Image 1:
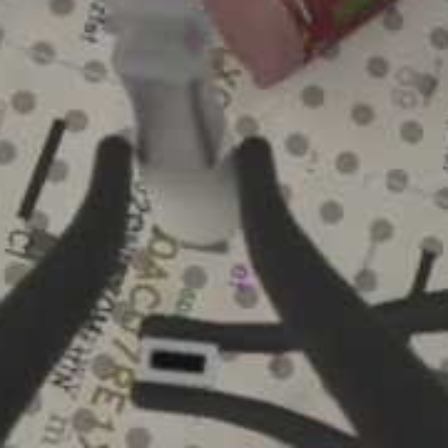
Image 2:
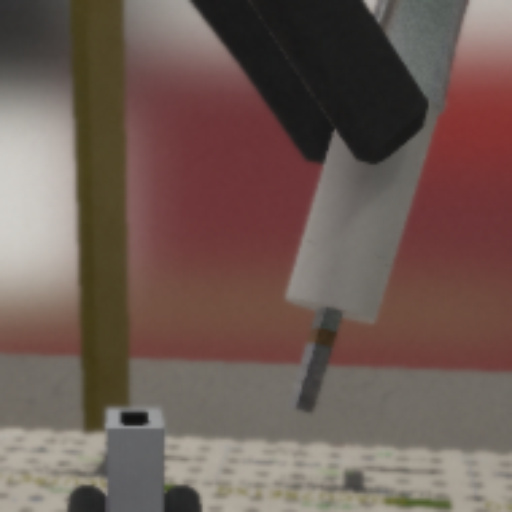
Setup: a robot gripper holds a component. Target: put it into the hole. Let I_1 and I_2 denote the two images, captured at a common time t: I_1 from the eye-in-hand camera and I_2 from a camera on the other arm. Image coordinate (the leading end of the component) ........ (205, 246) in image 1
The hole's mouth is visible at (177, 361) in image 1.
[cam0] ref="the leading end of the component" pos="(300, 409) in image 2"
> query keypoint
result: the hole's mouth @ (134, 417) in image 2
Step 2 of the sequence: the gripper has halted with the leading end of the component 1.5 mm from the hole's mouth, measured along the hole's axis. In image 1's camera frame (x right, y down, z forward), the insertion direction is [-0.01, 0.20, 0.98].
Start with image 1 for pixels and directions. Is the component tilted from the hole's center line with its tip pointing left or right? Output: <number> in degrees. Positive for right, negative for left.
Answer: 4.7

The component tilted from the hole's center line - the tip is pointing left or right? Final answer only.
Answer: right

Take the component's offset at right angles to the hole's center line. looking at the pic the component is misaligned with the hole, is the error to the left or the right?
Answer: to the right

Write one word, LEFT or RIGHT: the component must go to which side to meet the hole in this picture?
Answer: LEFT

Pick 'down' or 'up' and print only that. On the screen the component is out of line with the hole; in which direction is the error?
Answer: up

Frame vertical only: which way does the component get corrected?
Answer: Toward the bottom

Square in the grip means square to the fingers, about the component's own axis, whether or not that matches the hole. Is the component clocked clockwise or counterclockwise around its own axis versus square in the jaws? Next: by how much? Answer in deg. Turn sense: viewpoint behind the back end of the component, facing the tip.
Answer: clockwise, 11.5 degrees

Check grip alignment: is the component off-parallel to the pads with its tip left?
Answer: no

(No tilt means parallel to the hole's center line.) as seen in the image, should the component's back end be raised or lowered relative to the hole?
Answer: it should be lowered.

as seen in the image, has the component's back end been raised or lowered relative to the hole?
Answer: it's been raised.
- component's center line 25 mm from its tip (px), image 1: (192, 186)
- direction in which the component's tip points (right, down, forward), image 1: [0.07, 0.47, 0.88]
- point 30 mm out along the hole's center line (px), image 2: (133, 198)
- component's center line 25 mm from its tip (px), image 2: (352, 232)
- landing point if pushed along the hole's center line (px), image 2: (299, 420)
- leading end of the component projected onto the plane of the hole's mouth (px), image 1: (205, 247)
